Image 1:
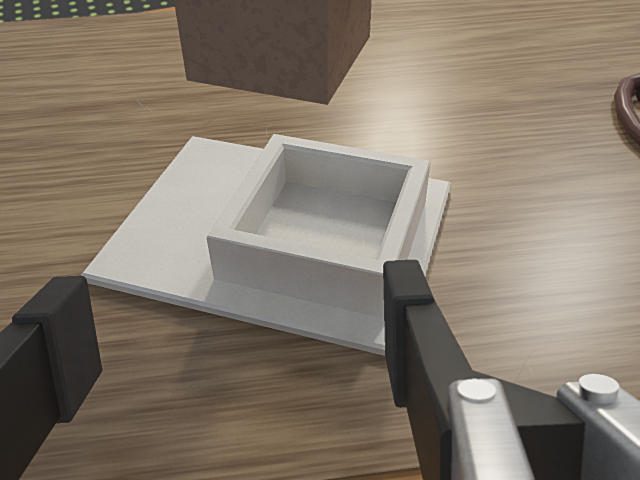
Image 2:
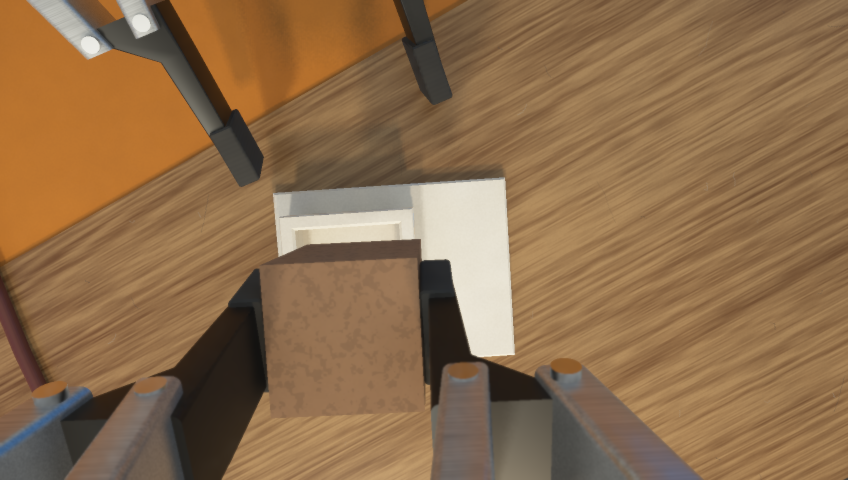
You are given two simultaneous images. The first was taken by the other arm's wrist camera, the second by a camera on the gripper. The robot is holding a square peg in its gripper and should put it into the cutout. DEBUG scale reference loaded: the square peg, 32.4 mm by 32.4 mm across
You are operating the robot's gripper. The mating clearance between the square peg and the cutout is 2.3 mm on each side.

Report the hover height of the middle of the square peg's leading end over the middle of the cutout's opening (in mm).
38 mm
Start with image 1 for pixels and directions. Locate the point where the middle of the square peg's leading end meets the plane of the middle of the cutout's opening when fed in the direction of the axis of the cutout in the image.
(290, 188)
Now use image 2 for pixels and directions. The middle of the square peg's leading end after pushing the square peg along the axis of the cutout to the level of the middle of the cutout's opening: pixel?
(378, 277)
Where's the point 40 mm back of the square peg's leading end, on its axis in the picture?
(346, 332)
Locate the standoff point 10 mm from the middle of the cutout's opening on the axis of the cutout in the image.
(346, 283)
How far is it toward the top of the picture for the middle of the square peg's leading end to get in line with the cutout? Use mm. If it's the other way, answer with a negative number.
0
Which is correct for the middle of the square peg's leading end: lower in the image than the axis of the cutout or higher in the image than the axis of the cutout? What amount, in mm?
0 mm
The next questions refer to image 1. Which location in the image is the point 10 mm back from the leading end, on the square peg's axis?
(280, 15)
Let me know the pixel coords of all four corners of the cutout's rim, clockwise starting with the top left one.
(283, 145), (408, 167), (375, 256), (233, 227)
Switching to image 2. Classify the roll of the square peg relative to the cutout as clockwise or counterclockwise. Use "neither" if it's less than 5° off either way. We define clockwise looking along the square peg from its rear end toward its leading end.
neither
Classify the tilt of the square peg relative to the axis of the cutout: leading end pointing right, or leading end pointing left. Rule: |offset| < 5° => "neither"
neither
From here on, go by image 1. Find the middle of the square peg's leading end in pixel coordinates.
(282, 57)
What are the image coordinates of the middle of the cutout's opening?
(325, 195)
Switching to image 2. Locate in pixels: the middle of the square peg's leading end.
(367, 297)
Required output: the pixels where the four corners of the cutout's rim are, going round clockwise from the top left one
(294, 230), (398, 223), (406, 326), (303, 333)
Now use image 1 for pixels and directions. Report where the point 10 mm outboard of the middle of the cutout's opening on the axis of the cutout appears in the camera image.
(324, 165)
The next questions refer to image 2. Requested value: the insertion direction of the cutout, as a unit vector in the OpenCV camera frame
[0.00, -0.08, 1.00]
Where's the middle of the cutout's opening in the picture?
(350, 278)
